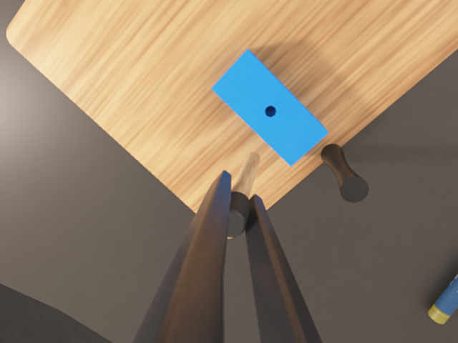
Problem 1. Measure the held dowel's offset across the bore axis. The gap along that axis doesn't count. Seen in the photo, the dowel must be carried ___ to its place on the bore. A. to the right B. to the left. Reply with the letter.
A
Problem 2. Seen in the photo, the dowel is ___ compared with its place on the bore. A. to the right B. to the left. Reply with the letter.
B
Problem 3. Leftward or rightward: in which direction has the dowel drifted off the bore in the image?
Leftward
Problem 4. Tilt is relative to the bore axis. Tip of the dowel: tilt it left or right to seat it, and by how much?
Left by 5°
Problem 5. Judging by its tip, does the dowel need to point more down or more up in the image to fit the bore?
down
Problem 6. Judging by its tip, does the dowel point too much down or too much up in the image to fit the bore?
up
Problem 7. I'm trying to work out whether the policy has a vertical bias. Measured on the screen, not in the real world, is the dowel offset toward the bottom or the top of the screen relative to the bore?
Bottom
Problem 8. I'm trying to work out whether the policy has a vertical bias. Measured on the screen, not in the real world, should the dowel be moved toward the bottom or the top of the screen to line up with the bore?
Top
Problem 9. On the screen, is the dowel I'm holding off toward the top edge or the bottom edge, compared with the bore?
bottom
